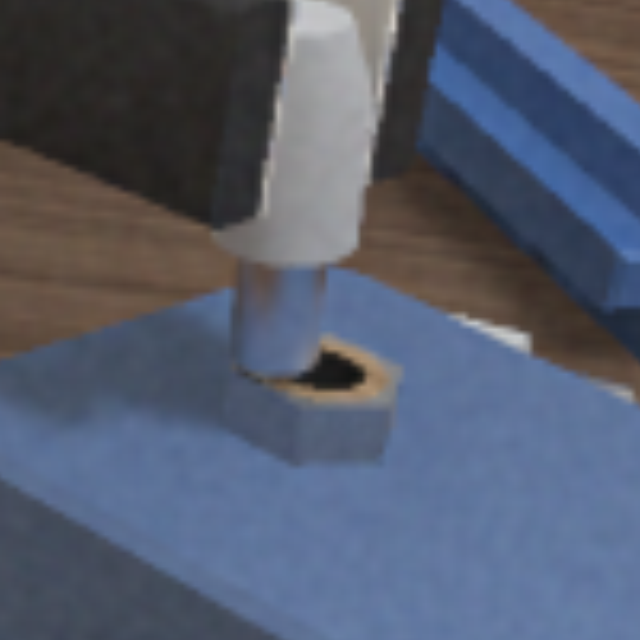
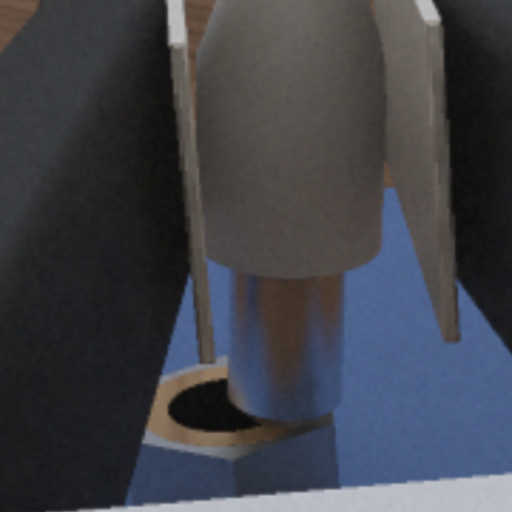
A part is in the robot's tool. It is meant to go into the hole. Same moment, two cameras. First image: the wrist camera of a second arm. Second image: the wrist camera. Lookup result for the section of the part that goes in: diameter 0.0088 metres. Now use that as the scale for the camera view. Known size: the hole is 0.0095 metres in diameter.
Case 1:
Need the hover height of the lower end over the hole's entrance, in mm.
0.4
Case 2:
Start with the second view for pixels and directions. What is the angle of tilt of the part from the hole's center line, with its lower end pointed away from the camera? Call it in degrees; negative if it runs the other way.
1
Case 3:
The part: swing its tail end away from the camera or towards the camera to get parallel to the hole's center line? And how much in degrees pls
1° away
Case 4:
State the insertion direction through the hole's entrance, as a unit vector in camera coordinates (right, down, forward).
[0.09, 0.96, 0.26]
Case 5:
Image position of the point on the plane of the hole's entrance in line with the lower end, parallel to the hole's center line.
[285, 414]
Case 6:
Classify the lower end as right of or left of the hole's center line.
right
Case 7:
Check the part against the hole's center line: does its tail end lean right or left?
right
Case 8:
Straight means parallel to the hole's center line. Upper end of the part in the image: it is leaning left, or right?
right
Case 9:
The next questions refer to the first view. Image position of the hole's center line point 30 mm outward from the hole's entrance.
[372, 75]
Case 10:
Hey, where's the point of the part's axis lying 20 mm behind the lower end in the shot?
[289, 175]
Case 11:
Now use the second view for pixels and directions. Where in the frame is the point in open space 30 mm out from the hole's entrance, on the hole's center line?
[195, 37]
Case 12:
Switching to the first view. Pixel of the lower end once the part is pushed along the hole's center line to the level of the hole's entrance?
[271, 369]
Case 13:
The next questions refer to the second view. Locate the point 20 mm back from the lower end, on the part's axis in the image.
[289, 165]
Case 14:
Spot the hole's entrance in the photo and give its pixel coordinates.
[228, 405]
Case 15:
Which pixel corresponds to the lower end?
[284, 409]
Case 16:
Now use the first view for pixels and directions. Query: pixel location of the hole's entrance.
[318, 369]
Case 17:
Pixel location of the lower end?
[272, 365]
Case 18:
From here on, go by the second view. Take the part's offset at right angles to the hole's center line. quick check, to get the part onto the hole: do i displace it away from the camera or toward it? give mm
away from the camera, 2.4 mm
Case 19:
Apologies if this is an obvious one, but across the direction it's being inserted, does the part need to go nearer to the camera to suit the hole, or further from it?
further
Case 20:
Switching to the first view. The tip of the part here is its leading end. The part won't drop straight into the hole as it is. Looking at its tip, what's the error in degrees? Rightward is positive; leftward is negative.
+4°
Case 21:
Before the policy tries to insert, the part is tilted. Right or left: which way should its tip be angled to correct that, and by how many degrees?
Left, 4 degrees
